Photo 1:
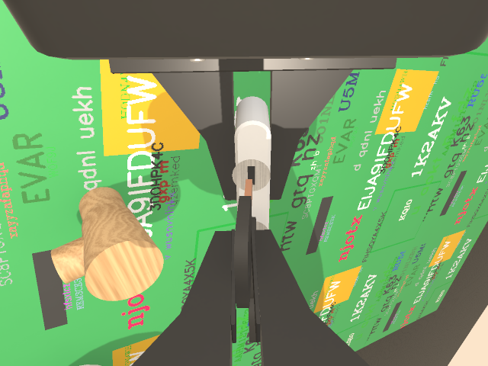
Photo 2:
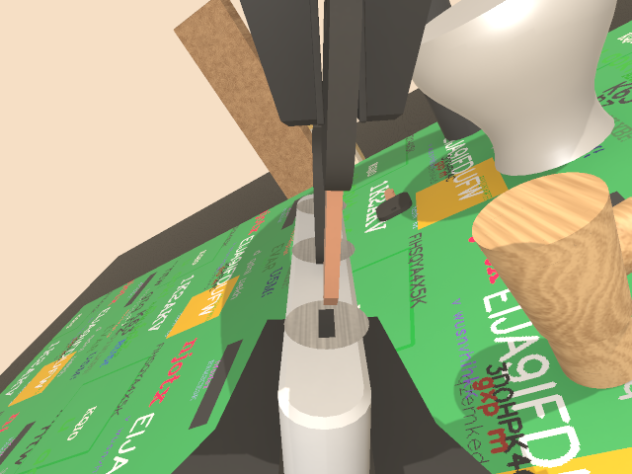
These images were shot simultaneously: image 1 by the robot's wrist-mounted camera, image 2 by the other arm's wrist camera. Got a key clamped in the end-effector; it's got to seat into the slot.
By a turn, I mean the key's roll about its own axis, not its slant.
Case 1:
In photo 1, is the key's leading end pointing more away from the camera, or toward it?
Away

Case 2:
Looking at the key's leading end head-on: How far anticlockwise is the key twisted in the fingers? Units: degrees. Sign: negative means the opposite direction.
0

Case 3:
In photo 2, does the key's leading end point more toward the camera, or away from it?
Away
